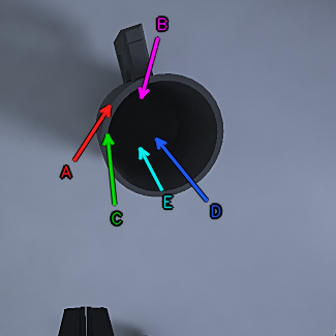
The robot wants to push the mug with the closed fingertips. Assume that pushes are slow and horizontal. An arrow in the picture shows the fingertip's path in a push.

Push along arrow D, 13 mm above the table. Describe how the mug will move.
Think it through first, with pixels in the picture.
The push goes from [206, 200] to [156, 139].
In the picture, it goes mostly up.
The center of mass is at [144, 121]. Projected to the push's height, it's at [139, 119].
The push's line passes through the center of mass.
Pushing up, through the center of mass, slides it with almost no turn.
Answer: It slides along with almost no turn.
